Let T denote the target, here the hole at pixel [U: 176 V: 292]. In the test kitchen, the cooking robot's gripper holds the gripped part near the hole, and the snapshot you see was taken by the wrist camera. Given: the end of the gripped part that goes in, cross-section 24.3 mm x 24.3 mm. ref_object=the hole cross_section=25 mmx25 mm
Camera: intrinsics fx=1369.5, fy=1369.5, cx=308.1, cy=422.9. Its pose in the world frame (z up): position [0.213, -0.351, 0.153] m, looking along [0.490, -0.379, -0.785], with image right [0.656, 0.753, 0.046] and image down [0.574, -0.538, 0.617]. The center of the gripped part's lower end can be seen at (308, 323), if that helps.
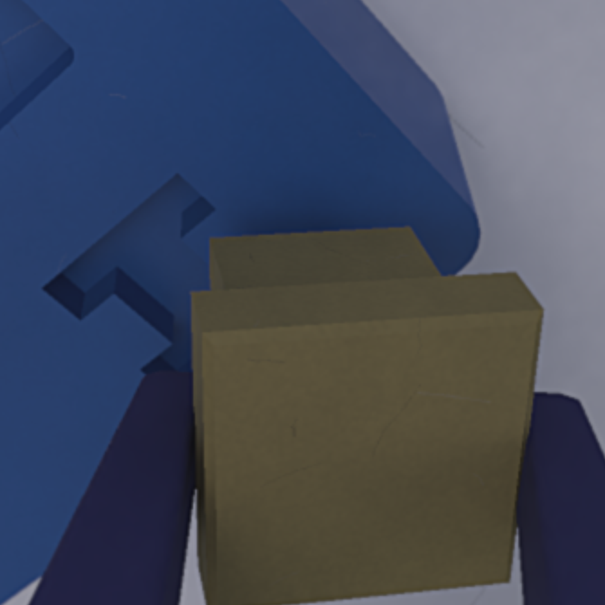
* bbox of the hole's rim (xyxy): [48, 185, 301, 389]
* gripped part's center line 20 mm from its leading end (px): (342, 404)
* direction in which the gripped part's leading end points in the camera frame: [-0.19, -0.51, 0.84]
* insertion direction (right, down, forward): [-0.05, -0.62, 0.79]
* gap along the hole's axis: 13 mm
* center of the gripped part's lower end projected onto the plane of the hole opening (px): (304, 267)
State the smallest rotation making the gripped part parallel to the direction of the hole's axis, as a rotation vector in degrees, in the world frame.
[11, 0, 0]
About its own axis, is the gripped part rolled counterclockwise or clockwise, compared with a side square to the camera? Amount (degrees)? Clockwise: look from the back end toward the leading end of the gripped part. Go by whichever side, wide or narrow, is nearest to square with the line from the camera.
clockwise, 21°
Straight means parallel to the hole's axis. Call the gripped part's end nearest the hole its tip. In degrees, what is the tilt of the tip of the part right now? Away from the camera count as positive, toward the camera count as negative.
+7°
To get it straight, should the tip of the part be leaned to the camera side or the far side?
Lean it 7° to the camera side.
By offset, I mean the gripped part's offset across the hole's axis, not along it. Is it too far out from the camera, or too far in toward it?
Too far in toward the camera, 4 mm.
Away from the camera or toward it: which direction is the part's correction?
Away from the camera.
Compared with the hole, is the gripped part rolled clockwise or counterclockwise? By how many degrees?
clockwise, 43°
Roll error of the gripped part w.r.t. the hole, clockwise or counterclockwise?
clockwise
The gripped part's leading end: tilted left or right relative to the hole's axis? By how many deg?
left, 8°
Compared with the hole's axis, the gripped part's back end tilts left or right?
right
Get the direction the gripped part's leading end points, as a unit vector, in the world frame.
[-0.01, -0.18, -0.98]
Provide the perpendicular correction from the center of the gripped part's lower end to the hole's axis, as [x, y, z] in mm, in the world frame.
[-8.5, -15.0, 0.0]
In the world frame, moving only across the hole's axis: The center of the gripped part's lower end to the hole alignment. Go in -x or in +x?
-x
